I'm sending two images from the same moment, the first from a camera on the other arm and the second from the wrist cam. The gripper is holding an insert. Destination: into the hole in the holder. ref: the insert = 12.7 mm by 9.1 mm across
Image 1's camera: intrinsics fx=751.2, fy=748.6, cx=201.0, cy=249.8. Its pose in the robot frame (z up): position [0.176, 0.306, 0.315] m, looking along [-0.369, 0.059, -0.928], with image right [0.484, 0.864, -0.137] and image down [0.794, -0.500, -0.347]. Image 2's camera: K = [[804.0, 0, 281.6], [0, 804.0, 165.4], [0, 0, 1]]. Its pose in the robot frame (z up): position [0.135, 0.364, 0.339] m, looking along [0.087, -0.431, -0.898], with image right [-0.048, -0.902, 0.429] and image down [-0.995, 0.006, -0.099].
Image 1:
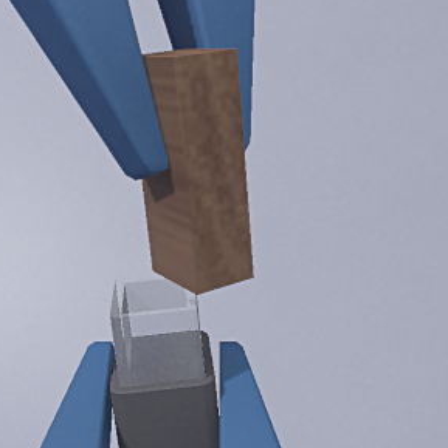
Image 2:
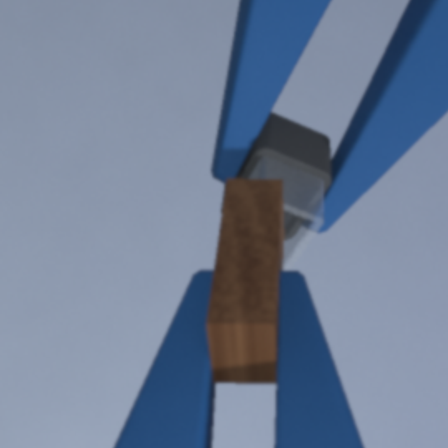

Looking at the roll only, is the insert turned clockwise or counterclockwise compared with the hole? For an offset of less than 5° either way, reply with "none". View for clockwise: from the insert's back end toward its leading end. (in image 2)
counterclockwise
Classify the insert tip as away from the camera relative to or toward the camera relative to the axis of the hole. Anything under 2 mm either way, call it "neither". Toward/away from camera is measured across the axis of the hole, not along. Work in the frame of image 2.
toward
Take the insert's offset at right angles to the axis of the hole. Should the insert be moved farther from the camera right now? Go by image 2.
Yes
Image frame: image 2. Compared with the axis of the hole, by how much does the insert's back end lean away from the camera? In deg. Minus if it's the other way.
0
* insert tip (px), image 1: (201, 274)
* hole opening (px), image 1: (154, 292)
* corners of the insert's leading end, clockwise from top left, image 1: (152, 271), (205, 256), (254, 277), (197, 295)
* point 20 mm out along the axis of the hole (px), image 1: (139, 167)
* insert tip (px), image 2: (256, 208)
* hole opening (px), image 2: (272, 237)
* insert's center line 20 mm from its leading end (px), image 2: (248, 297)
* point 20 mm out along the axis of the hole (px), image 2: (266, 322)
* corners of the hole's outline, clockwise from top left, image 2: (264, 203), (313, 222), (280, 269), (232, 252)
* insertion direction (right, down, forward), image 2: [0.03, -0.61, 0.79]
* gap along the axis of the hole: 5.8 mm
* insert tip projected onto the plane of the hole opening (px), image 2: (258, 186)
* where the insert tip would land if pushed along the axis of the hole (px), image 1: (205, 311)
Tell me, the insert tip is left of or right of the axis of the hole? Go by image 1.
right
